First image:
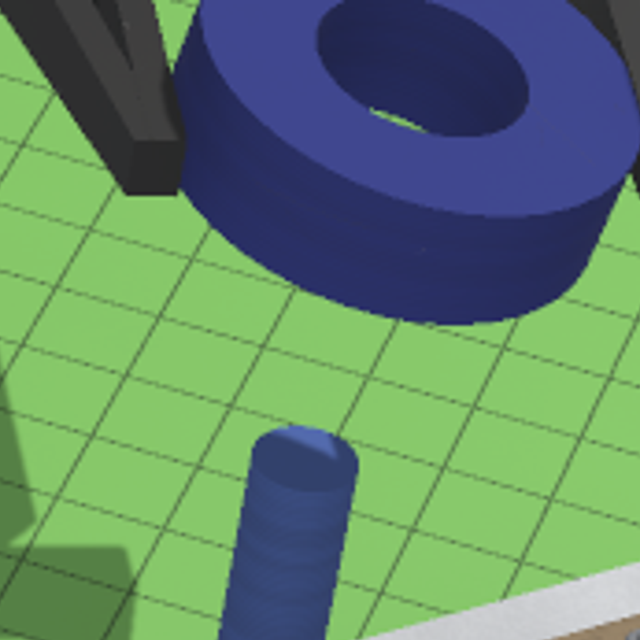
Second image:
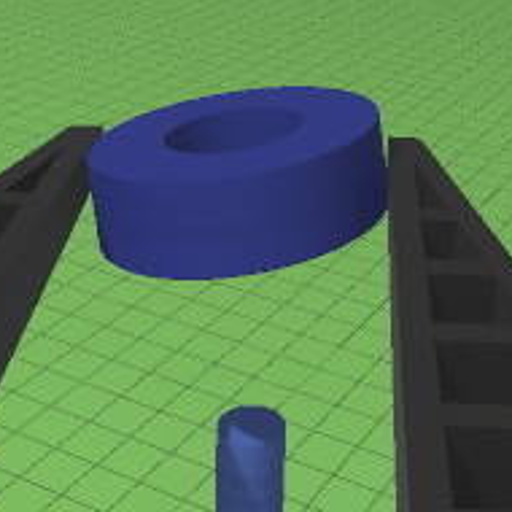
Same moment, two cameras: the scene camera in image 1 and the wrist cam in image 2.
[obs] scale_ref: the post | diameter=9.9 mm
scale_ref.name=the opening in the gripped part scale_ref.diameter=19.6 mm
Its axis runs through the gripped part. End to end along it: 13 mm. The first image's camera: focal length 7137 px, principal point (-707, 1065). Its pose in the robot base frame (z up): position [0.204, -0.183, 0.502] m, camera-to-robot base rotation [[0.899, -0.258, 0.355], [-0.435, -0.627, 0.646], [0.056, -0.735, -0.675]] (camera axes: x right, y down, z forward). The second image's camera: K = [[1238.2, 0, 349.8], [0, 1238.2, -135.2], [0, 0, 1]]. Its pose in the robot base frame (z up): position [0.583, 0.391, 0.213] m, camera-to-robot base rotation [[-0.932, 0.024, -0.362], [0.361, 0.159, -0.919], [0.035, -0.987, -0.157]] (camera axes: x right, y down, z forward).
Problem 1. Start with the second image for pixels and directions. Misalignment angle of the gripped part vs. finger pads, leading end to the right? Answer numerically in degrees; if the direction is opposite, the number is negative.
9
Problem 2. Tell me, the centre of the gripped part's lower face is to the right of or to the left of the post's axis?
left
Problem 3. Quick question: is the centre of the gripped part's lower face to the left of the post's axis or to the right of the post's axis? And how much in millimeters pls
1 mm left
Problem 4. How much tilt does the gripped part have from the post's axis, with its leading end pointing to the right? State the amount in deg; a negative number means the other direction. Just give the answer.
9
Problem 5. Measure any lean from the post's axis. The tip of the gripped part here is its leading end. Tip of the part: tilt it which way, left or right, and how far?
9° to the left
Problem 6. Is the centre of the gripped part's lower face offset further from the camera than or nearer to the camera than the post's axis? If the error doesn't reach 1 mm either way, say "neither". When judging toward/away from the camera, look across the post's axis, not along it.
neither
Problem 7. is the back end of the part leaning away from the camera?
yes
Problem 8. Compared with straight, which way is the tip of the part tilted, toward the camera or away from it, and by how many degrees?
Toward the camera, 4°
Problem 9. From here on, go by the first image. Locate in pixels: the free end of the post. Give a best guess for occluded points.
(305, 458)
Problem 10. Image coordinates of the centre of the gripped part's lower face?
(375, 176)
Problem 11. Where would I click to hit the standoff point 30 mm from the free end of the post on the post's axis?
(356, 191)
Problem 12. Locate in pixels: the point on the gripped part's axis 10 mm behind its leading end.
(412, 88)
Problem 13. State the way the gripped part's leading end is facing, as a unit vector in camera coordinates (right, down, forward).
[-0.22, 0.68, 0.70]
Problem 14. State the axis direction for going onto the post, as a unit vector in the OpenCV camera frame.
[-0.06, 0.74, 0.68]
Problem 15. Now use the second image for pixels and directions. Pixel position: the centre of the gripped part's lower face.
(245, 217)
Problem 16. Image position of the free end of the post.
(251, 425)
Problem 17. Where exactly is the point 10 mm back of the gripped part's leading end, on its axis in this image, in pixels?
(236, 147)
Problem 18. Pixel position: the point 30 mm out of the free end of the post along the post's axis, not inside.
(256, 228)
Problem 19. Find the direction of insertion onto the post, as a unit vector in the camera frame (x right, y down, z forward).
[-0.04, 0.99, 0.16]
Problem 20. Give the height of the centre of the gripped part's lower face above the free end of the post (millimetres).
32
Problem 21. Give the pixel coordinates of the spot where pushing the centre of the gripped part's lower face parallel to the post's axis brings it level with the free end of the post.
(241, 424)
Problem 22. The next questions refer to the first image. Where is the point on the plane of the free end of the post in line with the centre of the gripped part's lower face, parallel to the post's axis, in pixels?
(321, 458)
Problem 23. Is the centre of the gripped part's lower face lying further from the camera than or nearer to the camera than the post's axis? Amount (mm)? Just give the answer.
0 mm
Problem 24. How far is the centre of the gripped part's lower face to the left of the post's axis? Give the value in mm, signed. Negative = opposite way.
-1
